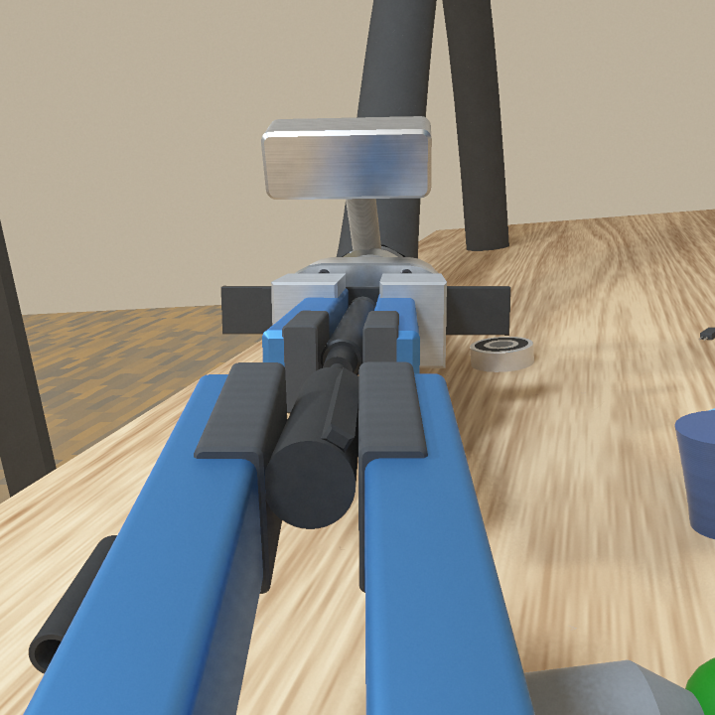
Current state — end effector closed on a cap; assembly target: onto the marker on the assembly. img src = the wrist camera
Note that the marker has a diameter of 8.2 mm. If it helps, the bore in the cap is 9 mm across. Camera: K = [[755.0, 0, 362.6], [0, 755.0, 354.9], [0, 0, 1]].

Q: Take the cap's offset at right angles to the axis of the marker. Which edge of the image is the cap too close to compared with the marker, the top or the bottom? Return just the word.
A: top
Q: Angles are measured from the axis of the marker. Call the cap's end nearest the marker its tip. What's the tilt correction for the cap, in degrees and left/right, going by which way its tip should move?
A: 1.8° right
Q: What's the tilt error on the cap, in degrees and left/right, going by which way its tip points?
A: 1.8° left
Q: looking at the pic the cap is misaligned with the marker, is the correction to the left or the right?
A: to the left
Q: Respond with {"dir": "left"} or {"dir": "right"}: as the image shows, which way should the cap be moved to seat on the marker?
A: {"dir": "left"}
